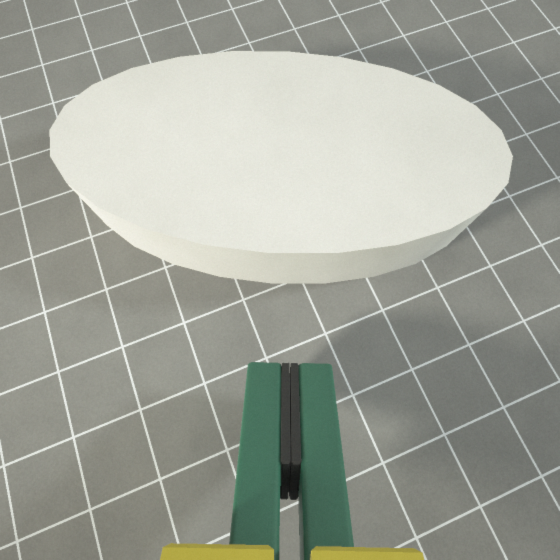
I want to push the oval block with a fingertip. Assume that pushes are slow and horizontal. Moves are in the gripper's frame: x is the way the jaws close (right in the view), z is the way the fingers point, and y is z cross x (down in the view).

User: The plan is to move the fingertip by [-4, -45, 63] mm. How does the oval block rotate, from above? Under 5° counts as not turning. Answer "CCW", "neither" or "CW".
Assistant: neither
